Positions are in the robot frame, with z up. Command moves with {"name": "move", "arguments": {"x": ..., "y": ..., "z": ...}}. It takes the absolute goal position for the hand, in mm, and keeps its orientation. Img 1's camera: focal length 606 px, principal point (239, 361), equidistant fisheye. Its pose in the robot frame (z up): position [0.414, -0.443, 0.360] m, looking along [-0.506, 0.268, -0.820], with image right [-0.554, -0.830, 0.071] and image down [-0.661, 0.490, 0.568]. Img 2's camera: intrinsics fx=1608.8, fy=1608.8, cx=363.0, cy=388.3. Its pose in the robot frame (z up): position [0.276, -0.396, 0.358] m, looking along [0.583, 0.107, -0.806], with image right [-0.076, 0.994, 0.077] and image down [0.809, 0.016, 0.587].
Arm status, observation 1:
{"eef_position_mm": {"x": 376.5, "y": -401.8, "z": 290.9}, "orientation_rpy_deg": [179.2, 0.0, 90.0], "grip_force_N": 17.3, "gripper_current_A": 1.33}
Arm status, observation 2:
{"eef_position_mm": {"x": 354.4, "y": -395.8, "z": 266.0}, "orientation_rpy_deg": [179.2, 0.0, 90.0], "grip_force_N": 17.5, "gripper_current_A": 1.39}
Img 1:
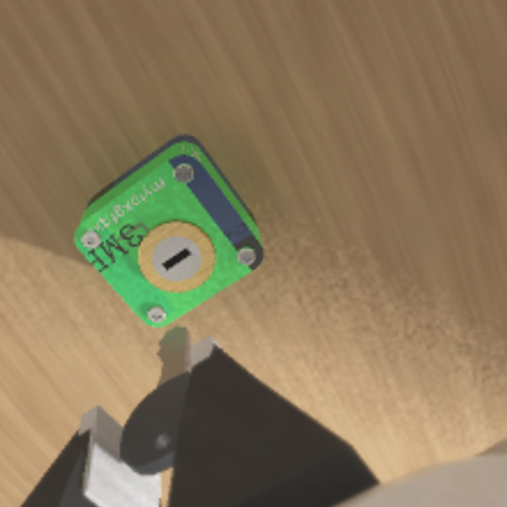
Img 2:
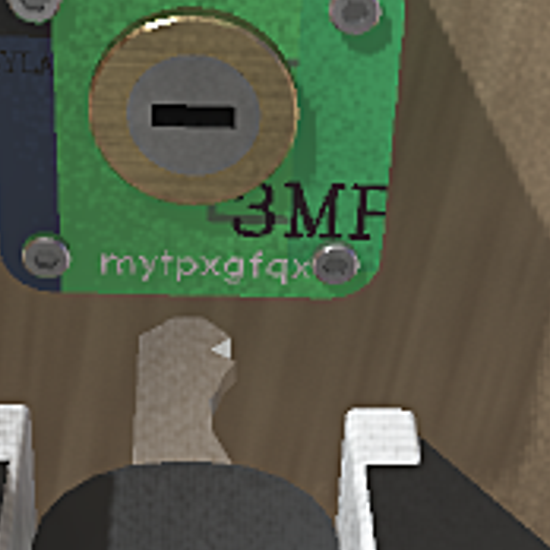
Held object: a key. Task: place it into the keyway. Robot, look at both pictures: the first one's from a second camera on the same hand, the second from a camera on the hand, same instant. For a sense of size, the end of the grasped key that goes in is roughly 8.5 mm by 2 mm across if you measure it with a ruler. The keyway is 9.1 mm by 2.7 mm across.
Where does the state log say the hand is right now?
{"x": 354.4, "y": -395.8, "z": 266.0}
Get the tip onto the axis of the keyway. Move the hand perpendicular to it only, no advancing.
{"name": "move", "arguments": {"x": 354.2, "y": -395.7, "z": 266.0}}
